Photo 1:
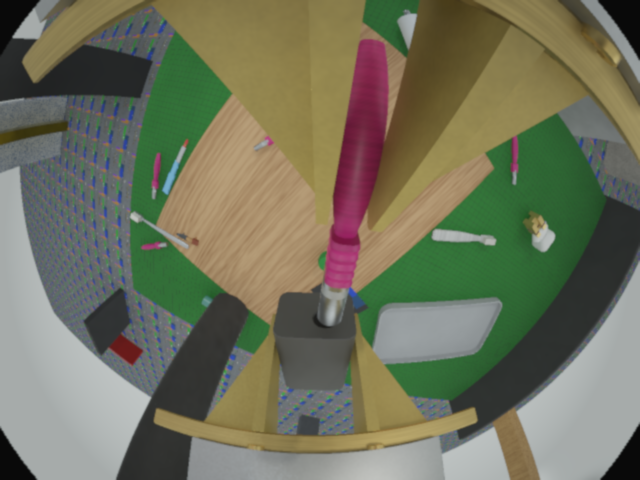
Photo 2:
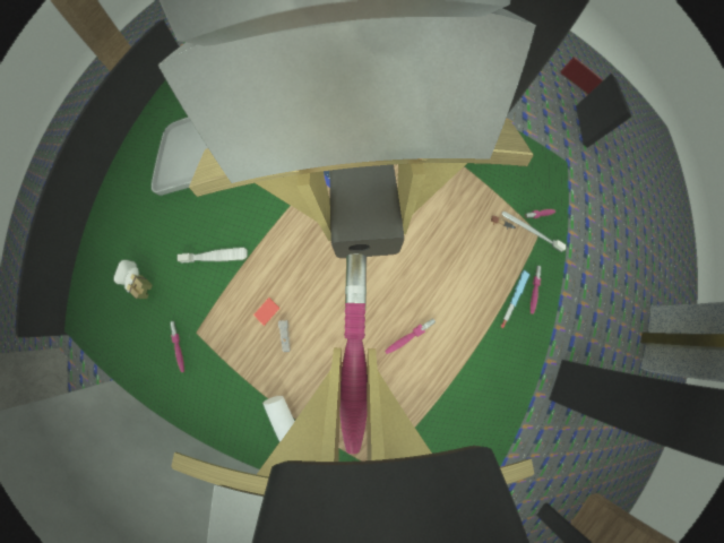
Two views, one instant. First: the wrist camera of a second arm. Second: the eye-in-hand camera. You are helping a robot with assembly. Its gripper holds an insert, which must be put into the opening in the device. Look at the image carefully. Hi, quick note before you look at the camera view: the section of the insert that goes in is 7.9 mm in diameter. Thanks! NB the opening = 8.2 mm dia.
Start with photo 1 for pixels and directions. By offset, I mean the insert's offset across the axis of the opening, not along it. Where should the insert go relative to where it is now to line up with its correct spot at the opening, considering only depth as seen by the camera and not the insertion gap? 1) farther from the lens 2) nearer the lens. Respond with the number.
1

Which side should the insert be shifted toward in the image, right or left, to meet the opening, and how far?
Left, 1 mm

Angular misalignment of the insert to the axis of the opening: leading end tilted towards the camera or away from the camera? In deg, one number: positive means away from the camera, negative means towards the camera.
-1
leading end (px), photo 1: x=329, y=317
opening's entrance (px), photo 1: x=325, y=318
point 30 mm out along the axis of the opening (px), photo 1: x=328, y=245
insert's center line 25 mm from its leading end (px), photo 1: x=341, y=253
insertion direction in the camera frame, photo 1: [-0.01, 0.86, 0.51]
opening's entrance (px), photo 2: x=359, y=247
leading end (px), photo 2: x=356, y=256
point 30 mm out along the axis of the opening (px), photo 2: x=364, y=323
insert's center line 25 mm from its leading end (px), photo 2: x=355, y=322
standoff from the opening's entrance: 0.4 cm
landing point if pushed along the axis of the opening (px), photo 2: x=355, y=245
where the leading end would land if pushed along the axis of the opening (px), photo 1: x=328, y=325

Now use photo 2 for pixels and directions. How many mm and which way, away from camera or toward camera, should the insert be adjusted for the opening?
3 mm away from the camera.

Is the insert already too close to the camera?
Yes
